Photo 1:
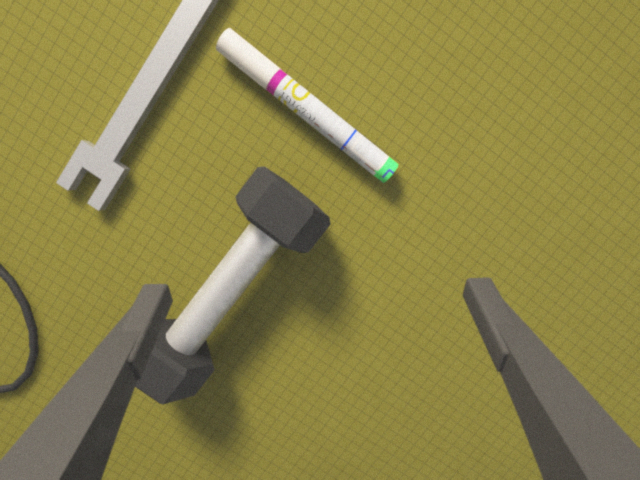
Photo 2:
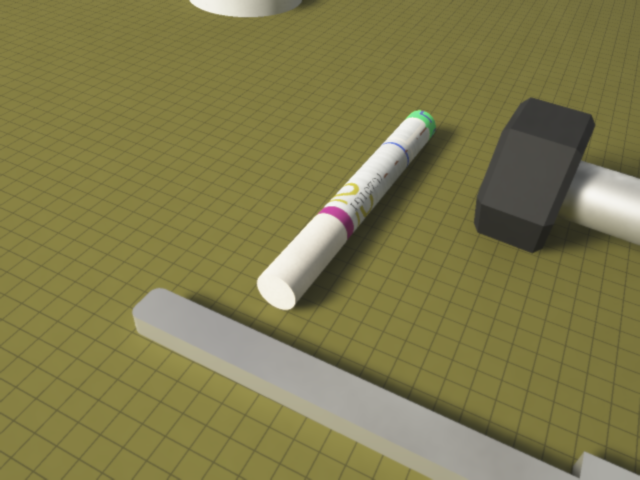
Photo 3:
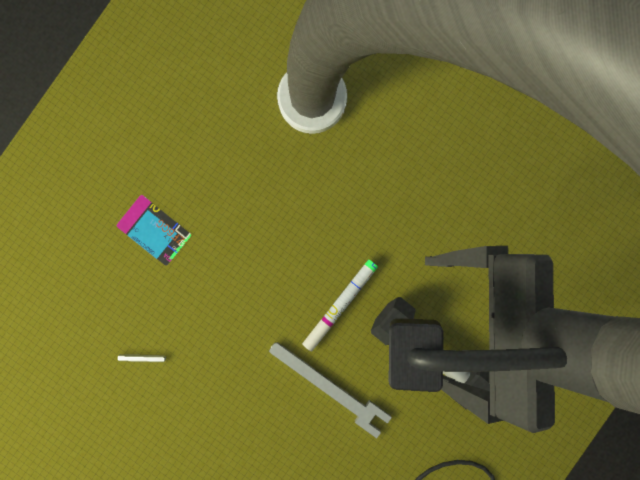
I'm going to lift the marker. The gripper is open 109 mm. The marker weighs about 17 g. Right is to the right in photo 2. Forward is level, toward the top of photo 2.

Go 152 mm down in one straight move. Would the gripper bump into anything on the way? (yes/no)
yes
